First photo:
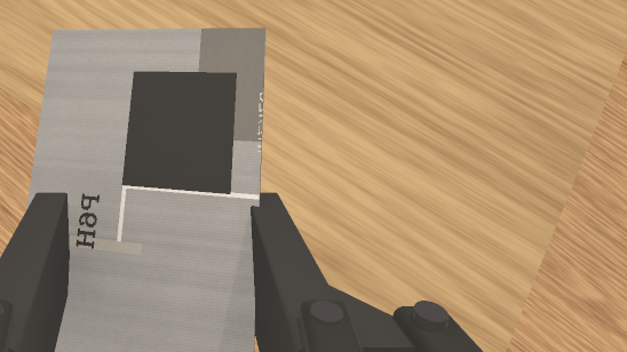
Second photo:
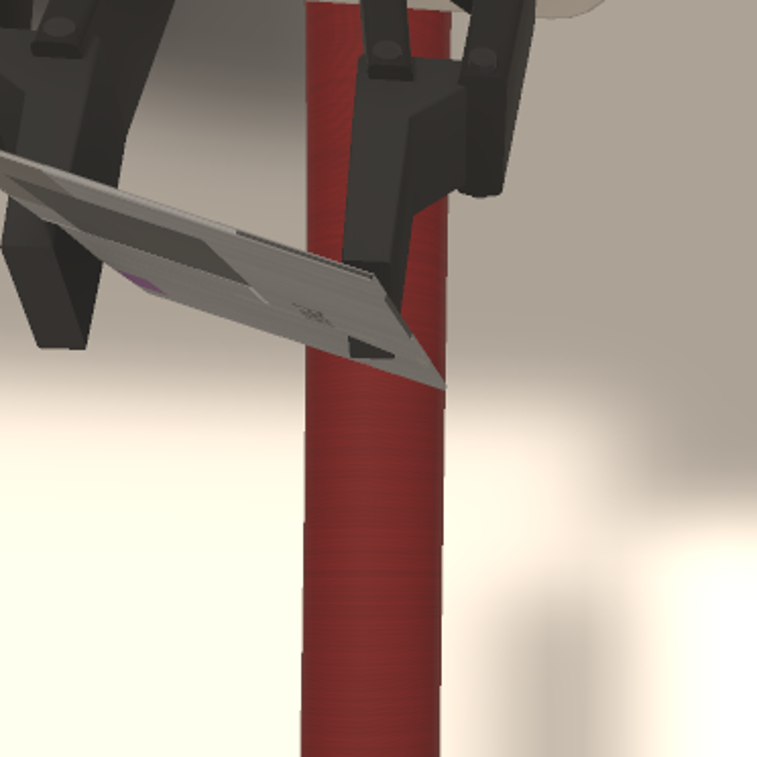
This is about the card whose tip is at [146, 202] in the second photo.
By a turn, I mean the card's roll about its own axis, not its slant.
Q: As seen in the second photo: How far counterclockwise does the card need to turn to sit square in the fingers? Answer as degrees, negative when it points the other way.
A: +17.8
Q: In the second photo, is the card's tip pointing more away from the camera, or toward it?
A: toward
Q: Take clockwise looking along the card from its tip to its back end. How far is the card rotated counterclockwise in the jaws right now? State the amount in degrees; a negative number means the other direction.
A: -17.8
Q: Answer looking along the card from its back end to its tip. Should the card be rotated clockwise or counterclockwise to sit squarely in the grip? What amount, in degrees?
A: 17.8 degrees clockwise
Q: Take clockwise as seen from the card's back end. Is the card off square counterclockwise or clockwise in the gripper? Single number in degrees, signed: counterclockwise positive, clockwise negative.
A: +17.8
